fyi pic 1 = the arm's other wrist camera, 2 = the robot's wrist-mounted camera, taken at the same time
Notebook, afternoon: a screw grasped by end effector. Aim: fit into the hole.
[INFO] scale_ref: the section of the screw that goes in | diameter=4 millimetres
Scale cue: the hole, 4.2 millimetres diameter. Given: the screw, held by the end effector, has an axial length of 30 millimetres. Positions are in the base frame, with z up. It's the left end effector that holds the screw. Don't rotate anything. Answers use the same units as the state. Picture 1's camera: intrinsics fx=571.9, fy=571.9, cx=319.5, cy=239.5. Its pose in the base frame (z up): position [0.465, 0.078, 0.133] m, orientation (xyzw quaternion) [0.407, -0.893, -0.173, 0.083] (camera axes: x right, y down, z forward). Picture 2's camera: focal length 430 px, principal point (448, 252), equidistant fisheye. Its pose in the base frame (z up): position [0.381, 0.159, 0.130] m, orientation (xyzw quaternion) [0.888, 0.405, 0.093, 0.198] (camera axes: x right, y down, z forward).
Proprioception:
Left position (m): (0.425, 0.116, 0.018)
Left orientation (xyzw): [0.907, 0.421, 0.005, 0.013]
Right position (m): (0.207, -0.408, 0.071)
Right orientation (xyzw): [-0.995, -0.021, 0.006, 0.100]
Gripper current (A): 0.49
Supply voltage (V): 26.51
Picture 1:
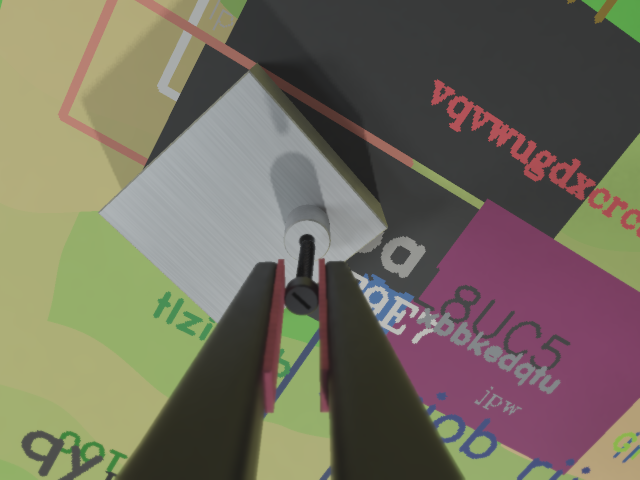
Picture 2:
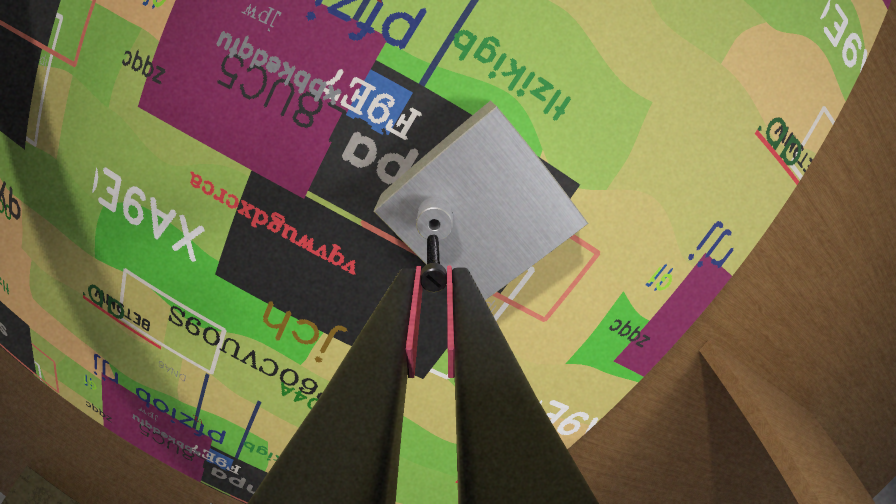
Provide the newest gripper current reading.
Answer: 0.49 A
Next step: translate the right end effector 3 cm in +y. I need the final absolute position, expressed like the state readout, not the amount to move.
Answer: (0.207, -0.378, 0.071)
